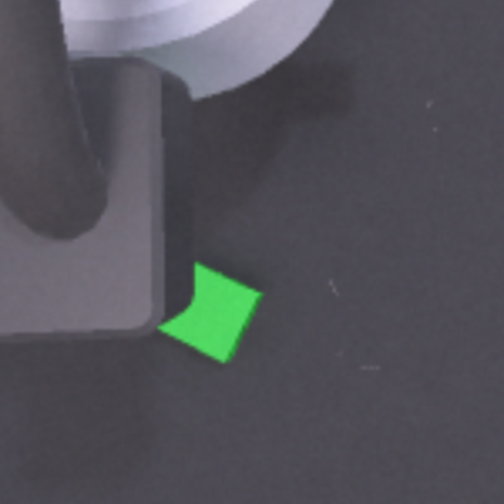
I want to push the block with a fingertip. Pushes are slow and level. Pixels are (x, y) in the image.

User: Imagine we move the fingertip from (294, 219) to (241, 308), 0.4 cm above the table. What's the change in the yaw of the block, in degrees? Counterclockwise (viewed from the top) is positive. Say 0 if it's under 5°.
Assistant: -29
